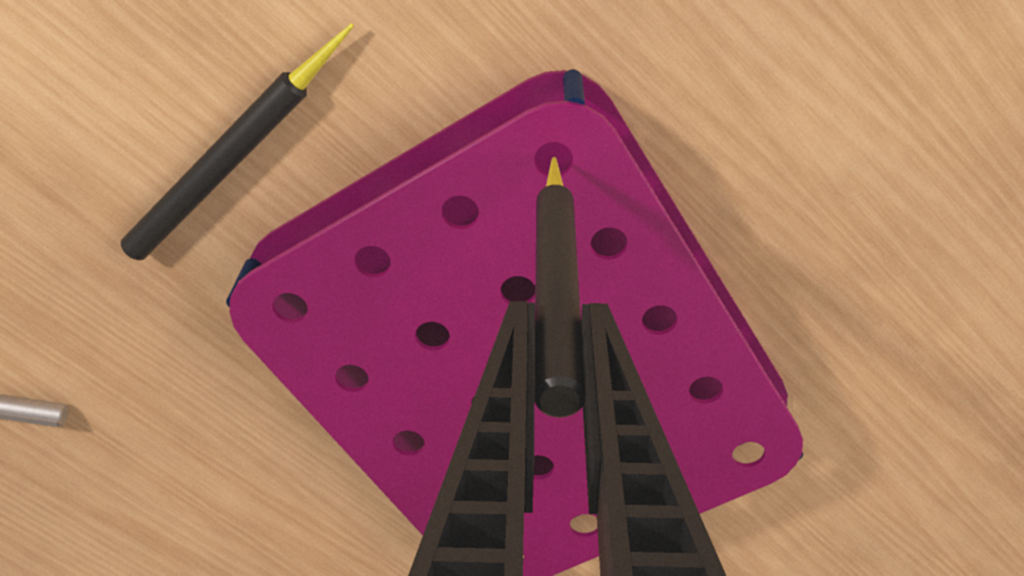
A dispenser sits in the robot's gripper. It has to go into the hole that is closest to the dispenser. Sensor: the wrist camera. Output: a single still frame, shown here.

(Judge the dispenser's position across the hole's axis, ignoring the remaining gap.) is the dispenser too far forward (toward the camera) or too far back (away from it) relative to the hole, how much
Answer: too far forward, 2 mm
